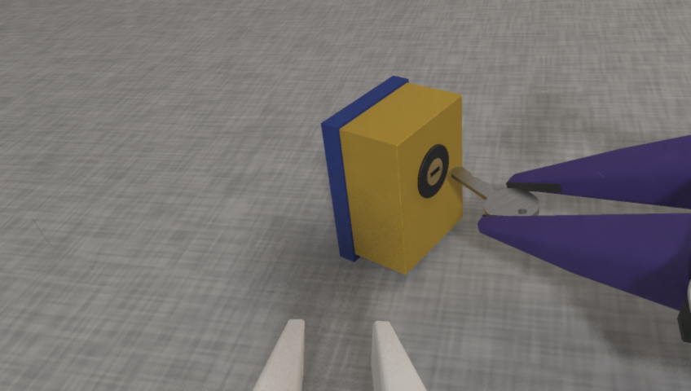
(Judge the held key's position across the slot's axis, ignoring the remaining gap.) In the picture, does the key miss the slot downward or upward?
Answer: It misses upward in the picture.

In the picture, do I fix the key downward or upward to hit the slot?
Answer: Fix it downward in the picture.

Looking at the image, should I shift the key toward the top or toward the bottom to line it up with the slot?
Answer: Shift it toward the bottom of the image.

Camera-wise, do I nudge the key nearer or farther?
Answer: nearer

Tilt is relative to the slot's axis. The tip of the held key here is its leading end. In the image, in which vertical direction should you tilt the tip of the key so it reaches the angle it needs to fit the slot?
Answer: Down

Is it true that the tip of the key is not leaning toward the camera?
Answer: Yes
